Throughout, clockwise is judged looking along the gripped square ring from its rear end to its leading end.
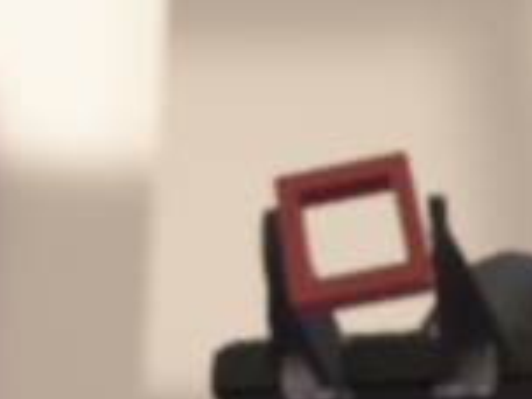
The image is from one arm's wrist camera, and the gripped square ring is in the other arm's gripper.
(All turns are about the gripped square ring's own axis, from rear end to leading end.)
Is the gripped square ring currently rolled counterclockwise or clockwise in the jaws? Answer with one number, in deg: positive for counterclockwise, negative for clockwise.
-8

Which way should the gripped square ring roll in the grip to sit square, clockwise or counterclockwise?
counterclockwise
